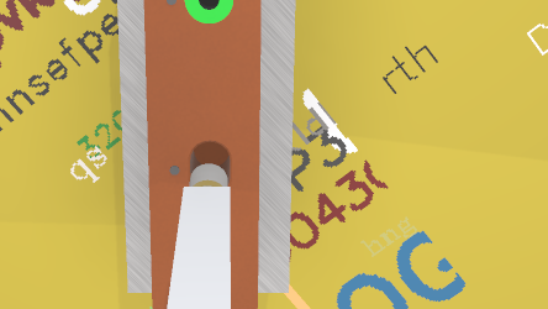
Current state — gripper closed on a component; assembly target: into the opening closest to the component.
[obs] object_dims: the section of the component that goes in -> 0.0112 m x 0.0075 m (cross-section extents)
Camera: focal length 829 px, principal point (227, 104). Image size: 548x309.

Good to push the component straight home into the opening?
Yes. It's lined up and straight, so push it straight in.
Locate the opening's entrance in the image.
(210, 169)
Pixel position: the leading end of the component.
(209, 184)
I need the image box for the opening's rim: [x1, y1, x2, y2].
[190, 142, 230, 196]
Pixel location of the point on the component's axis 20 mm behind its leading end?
(206, 226)
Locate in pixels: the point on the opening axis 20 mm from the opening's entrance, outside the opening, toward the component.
(207, 207)
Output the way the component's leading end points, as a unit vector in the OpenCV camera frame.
[0.00, -0.27, 0.96]
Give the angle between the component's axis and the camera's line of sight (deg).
21
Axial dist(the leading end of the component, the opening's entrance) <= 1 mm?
No
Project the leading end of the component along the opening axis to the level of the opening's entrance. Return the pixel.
(210, 169)
